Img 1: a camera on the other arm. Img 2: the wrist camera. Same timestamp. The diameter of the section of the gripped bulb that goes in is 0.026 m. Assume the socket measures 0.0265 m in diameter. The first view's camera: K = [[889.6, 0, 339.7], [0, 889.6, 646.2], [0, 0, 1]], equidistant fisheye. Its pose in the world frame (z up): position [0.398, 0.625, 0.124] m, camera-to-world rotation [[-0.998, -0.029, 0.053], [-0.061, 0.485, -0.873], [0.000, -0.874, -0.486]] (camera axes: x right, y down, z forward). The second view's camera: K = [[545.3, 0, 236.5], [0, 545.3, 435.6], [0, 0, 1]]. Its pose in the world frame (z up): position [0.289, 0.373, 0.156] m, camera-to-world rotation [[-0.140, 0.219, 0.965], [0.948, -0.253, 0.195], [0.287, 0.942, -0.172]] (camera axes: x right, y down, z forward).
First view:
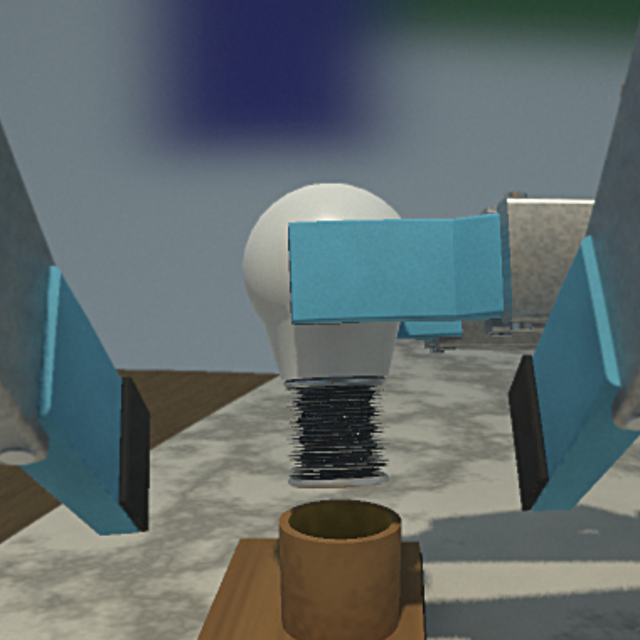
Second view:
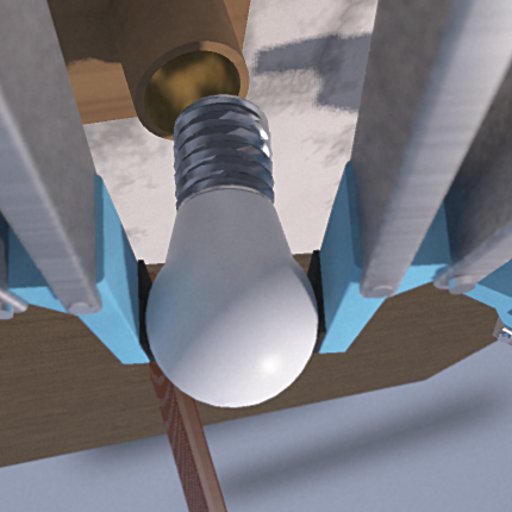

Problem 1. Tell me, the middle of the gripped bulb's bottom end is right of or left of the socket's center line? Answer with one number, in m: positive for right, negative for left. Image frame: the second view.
0.0044

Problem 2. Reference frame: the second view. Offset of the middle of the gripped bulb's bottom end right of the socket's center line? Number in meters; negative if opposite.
0.0044
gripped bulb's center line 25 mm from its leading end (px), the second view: (226, 216)
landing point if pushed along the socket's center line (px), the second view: (209, 93)
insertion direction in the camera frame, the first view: [0.00, 0.87, 0.49]
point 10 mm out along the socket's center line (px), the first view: (340, 482)

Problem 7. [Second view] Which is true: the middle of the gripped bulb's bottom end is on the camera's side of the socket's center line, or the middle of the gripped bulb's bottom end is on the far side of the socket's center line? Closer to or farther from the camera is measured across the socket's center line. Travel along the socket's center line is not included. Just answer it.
far side

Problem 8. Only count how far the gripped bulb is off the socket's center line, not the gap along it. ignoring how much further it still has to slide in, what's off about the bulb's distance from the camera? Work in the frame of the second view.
it's too far

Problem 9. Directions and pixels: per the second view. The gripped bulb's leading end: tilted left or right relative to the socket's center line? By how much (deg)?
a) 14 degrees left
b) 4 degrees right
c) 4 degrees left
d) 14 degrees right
d

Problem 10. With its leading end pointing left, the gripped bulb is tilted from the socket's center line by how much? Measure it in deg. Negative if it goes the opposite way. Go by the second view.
-14
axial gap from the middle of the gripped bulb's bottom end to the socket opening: 0.0113 m
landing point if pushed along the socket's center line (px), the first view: (339, 526)
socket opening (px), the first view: (340, 519)
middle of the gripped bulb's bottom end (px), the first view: (338, 483)
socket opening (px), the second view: (192, 95)
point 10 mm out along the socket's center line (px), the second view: (203, 127)
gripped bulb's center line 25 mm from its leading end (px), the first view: (334, 382)
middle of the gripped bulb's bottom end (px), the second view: (221, 129)
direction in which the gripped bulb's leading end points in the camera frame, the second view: [-0.05, -0.99, 0.16]

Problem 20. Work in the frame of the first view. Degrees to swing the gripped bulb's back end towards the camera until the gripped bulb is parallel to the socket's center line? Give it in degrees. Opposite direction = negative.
13

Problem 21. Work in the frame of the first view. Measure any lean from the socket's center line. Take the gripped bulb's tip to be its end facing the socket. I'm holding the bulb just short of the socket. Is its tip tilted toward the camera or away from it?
Toward the camera.

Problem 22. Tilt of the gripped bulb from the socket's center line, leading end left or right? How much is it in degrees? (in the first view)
2 degrees right

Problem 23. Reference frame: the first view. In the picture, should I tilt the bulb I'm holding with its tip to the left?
Yes
